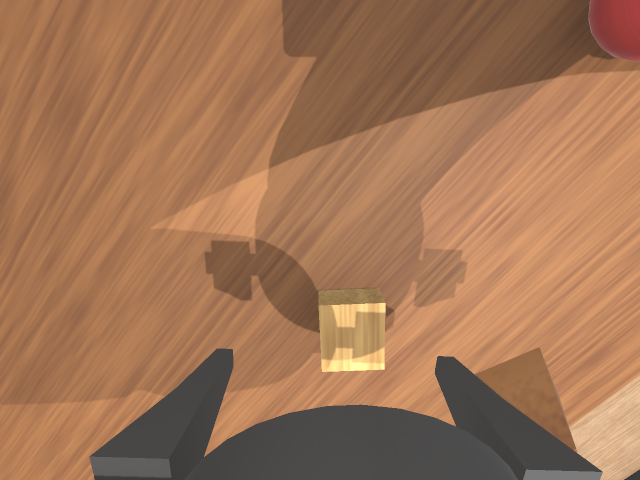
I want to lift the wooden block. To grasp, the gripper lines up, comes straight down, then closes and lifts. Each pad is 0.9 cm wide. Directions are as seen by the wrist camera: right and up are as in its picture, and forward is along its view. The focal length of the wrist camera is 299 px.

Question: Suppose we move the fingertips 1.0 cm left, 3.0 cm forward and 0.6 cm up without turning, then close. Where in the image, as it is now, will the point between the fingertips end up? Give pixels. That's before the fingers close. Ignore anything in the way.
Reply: [313, 326]

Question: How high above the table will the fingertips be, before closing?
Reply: 0.8 cm

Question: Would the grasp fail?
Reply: No

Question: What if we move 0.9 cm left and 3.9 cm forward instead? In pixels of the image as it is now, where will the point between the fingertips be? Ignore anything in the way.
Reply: [316, 332]

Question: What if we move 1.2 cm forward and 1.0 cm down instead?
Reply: [333, 371]
